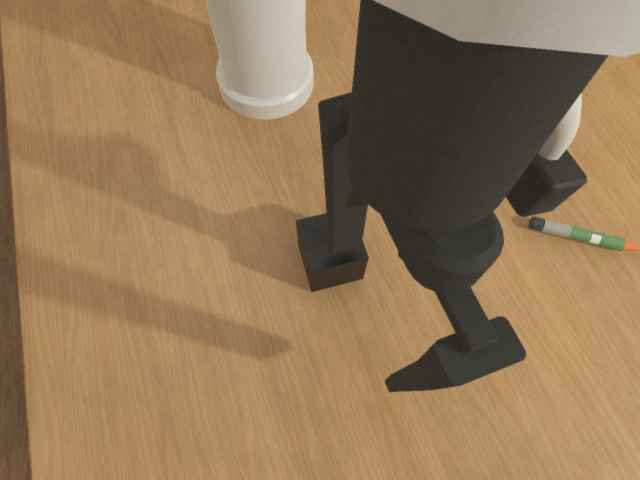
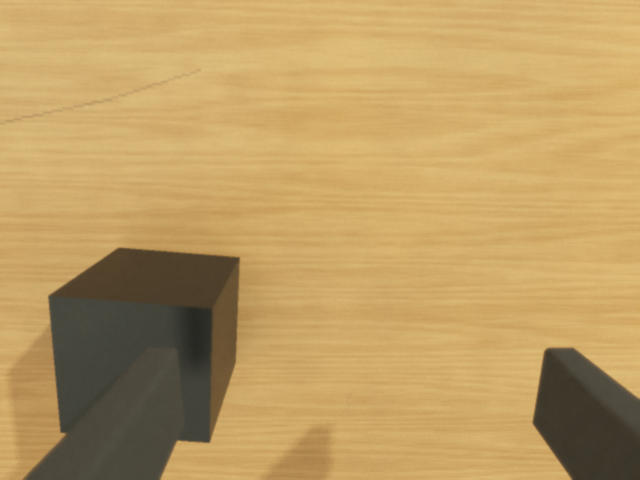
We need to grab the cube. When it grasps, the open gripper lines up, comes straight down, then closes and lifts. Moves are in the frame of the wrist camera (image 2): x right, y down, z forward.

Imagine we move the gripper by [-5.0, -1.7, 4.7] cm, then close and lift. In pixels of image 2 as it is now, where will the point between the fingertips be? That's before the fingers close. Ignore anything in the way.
[201, 292]

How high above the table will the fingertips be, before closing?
0.3 cm

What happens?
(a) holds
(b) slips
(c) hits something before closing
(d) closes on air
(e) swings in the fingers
a

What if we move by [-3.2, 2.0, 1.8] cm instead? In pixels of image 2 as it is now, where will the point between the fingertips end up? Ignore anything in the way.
[237, 437]

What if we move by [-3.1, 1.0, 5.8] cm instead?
[260, 362]
